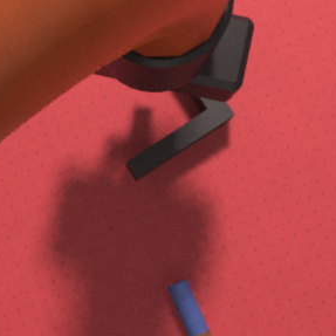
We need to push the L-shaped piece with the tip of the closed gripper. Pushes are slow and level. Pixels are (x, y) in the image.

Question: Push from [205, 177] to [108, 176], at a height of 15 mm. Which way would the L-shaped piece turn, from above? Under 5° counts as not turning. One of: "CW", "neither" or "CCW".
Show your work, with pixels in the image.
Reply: In the image, it goes mostly left.
The center of mass is at [185, 119].
The push's line passes below the center of mass.
Pushing left, below the center of mass, turns it clockwise.
Answer: CW
